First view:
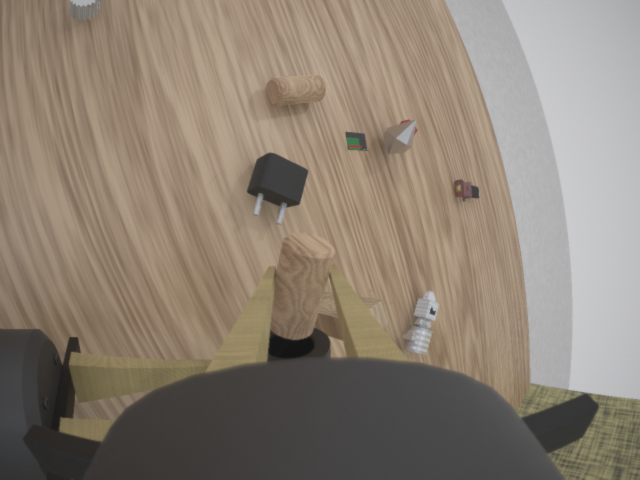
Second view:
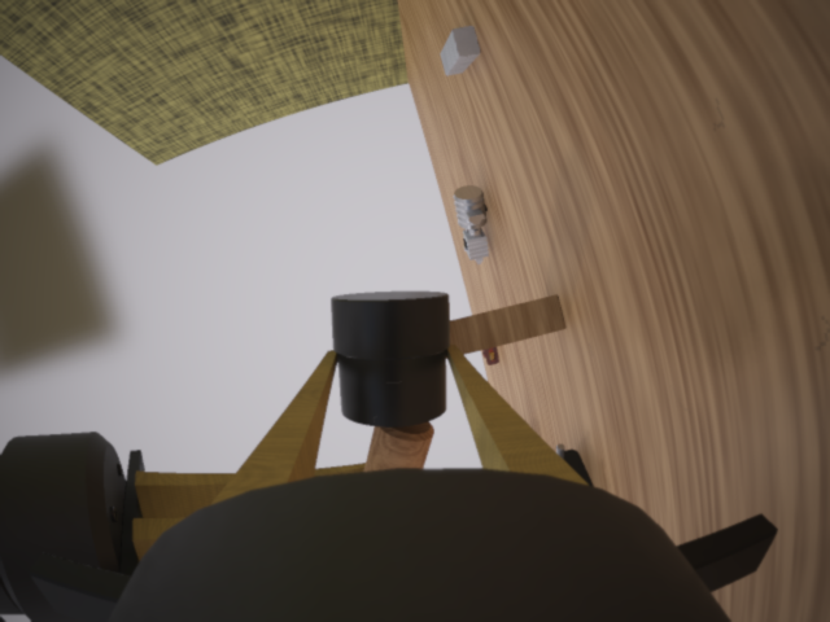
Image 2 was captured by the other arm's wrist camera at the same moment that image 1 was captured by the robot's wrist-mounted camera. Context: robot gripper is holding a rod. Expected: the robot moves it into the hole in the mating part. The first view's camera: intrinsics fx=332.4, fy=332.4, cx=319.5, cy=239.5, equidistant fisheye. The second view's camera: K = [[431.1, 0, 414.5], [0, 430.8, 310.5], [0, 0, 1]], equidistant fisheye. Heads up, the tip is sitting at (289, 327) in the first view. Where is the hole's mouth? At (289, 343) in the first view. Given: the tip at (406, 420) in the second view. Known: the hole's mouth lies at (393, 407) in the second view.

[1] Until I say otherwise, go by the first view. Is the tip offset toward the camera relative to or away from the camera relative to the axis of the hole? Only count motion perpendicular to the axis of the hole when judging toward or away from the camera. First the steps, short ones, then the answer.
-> The first view: tip at (289, 327), hole at (289, 343)
The second view: tip at (406, 420), hole at (393, 407)
Let g be the gap along the axis, d the offset away from the first view's camera, and s the offset to the right in the first view
s ≈ 0.4 mm
In the first view it looks 8.2 mm out along the axis: 0.85 g + 0.52 d = 8.2
In the second view it looks 4.7 mm across the axis (right is positive): 0.9 d - 0.44 s = 4.7
Solving: g = 6.3 mm, d = 5.4 mm
=> Away

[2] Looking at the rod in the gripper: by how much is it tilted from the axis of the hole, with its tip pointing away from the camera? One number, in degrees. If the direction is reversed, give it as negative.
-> +9

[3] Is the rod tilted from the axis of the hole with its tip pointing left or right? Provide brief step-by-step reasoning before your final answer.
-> Tip at (289, 327)
30 mm back along its center line: (302, 274)
If it were straight, that would be at (285, 269)
The difference has a component of 16.4 px right
At about 2.2 px/mm, that's 16.4 / 2.2 = 7.5 mm
Its back end leans asin(7.5 / 30) = 14° that way, so its tip points left
=> Left

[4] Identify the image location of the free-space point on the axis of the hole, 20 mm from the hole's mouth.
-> (286, 307)

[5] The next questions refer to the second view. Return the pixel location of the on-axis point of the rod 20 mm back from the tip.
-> (395, 461)

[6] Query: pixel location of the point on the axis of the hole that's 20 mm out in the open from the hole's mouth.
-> (396, 455)

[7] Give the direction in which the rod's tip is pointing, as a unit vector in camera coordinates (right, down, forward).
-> [0.23, -0.94, -0.24]

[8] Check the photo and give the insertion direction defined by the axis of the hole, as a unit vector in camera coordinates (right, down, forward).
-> [-0.03, -0.99, -0.11]

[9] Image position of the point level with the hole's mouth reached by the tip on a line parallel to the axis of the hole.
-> (406, 405)

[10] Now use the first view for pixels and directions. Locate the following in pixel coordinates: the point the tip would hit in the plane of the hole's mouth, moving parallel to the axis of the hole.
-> (290, 338)

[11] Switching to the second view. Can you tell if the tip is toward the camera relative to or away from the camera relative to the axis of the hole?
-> Away

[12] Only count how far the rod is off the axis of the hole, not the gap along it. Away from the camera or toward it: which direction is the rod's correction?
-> Toward the camera.
